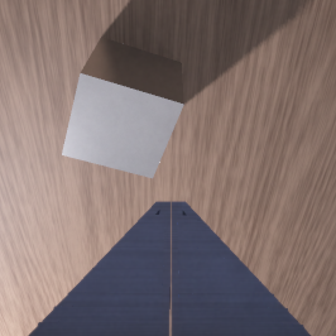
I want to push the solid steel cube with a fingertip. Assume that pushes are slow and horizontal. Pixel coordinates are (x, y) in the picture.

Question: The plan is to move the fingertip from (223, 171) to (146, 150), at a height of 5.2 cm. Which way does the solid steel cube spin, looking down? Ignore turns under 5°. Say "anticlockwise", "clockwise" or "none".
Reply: clockwise
